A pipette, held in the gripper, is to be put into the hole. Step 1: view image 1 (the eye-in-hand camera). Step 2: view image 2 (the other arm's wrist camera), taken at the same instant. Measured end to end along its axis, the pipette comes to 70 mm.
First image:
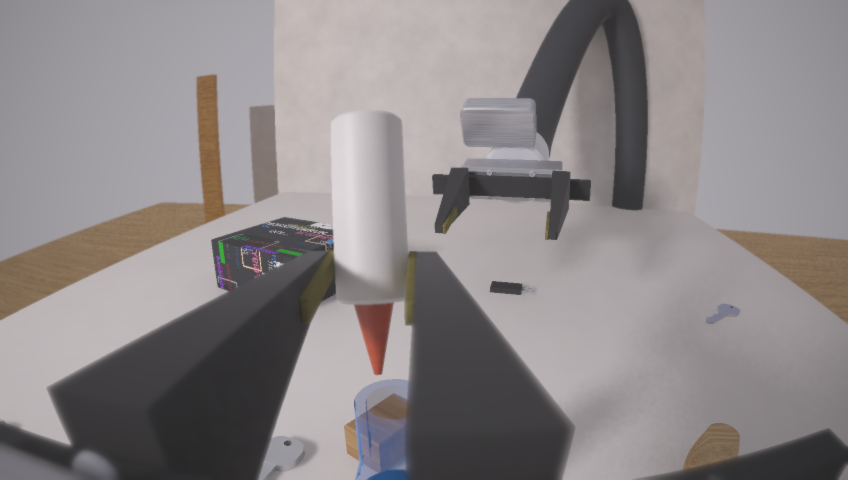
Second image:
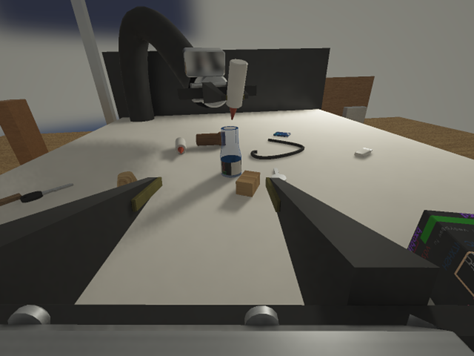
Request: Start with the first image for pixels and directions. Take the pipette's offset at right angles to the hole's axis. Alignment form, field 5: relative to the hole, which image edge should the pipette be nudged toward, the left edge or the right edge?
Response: Right edge
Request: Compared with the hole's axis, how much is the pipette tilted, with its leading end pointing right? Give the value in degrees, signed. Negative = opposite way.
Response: 1.4
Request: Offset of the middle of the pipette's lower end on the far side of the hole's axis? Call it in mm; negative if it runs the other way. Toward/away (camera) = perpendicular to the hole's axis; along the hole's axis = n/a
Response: -1
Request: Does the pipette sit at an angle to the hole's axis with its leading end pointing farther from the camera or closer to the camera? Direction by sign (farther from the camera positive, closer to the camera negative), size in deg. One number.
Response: -19.1
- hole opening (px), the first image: x=394, y=401
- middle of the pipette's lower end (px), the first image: x=378, y=374
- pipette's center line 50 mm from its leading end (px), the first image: x=368, y=190
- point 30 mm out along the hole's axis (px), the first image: x=391, y=307
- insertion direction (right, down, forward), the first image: [0.00, 0.96, 0.28]
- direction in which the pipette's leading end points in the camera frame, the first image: [0.05, 1.00, -0.04]
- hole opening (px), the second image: x=229, y=128
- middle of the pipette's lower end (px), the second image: x=232, y=119
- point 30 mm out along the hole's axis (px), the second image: x=228, y=104
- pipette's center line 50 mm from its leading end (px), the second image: x=236, y=80
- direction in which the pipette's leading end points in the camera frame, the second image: [-0.12, 0.73, 0.67]
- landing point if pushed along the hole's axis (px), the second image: x=232, y=127
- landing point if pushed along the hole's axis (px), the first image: x=379, y=404
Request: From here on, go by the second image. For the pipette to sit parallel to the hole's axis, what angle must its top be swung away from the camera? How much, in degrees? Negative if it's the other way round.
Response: 17.5
